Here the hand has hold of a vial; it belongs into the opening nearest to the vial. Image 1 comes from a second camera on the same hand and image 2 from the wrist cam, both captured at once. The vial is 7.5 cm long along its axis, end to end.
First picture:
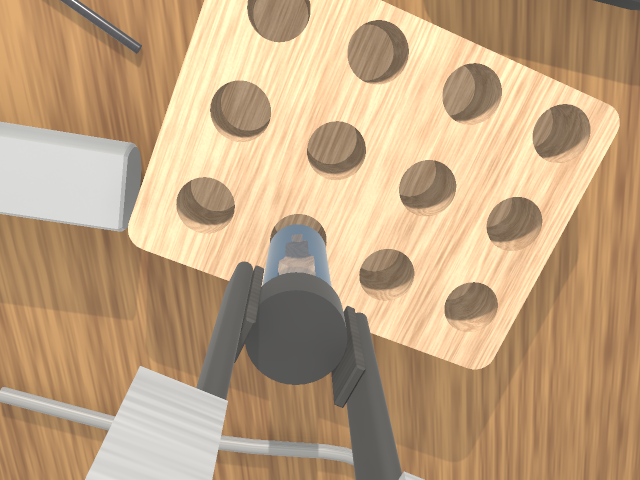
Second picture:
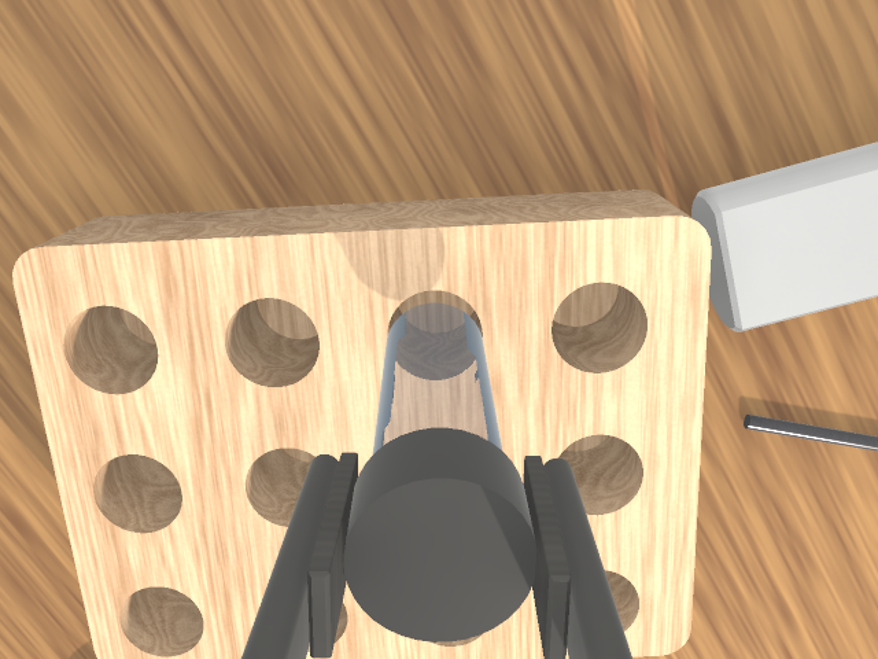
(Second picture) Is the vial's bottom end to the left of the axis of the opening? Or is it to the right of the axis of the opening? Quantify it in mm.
0.0 mm
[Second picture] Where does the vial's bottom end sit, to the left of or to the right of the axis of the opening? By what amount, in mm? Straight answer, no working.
0.0 mm
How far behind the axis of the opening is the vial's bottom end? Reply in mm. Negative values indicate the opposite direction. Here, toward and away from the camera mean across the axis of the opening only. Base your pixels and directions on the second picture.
-0.9
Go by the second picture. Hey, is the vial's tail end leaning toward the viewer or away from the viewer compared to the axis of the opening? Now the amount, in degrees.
1 deg away
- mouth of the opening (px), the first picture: (298, 241)
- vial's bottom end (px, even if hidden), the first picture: (297, 251)
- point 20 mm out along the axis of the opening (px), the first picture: (298, 258)
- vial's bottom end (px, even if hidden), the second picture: (434, 347)
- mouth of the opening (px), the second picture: (435, 336)
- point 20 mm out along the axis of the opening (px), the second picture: (433, 368)
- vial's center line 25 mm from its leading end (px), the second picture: (436, 397)
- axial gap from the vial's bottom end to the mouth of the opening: 9.7 mm
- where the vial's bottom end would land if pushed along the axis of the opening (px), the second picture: (435, 332)
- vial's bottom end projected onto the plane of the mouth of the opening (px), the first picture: (297, 243)
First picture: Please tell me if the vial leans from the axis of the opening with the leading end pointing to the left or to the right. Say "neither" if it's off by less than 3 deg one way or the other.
neither
